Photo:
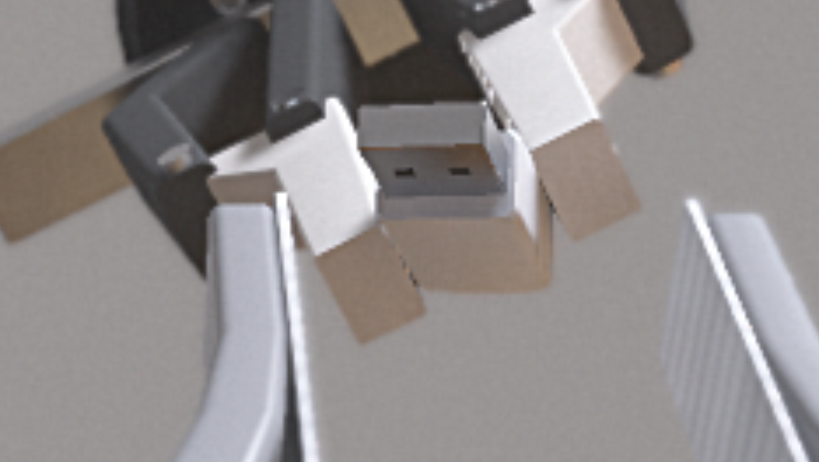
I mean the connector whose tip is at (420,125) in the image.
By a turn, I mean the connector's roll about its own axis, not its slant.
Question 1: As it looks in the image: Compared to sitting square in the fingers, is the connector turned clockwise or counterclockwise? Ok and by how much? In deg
Clockwise, 27.1 degrees
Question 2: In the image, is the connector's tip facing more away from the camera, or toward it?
Toward
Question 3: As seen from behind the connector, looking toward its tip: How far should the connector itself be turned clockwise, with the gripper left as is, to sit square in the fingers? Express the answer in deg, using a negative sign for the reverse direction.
27.1
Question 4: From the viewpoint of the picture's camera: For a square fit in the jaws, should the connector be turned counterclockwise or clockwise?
Counterclockwise
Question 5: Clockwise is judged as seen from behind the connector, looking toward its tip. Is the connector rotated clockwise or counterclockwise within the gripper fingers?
Counterclockwise
